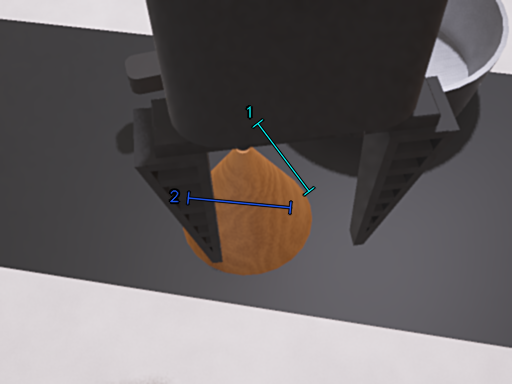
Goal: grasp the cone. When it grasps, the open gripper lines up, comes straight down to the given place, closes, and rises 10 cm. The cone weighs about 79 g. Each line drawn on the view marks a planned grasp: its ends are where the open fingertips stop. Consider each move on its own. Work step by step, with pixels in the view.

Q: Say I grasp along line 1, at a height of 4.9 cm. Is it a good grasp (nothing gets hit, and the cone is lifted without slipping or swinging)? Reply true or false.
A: Open fingertips: (257, 123) and (309, 191)
Way in: clear.
Between the pads: nothing. They close 0.5 cm to the side of it.
Answer: false

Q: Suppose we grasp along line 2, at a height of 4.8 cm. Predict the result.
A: Open fingertips: (188, 197) and (290, 207)
Way in: clear.
Between the pads: nothing. They close 0.1 cm to the side of it.
Answer: The fingers miss it, and close on air.
